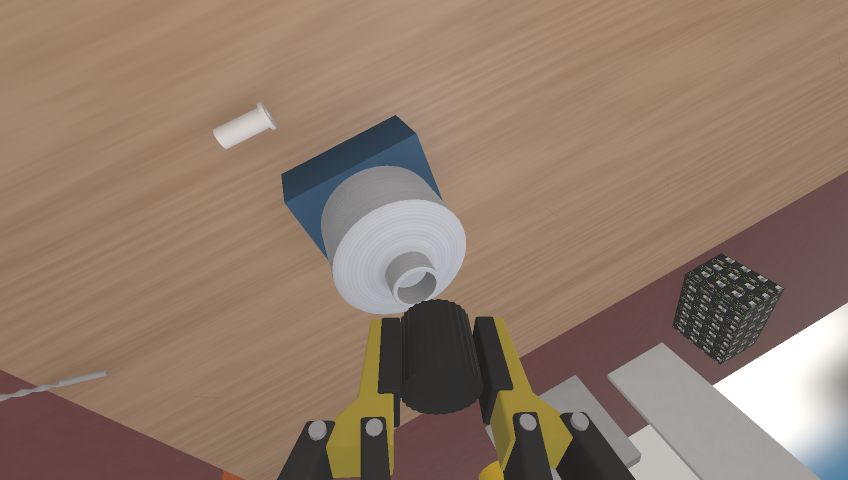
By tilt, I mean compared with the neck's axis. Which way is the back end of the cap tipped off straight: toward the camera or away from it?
The back end is tipped toward the camera.
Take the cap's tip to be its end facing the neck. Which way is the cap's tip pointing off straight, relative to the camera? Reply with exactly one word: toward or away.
away
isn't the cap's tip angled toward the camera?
no
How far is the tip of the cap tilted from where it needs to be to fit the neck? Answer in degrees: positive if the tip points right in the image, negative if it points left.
+16°
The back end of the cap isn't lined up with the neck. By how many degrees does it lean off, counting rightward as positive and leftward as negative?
-16°
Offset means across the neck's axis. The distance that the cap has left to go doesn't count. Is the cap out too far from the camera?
Yes
